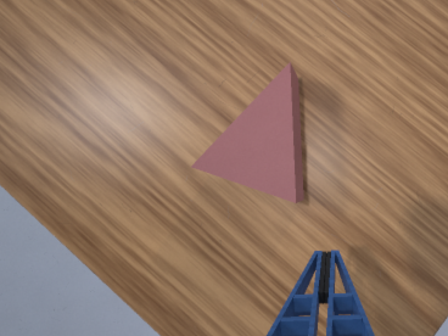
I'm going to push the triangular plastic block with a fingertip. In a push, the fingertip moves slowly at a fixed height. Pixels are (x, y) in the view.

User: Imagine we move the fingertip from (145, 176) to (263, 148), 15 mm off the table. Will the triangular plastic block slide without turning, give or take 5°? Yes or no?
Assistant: No
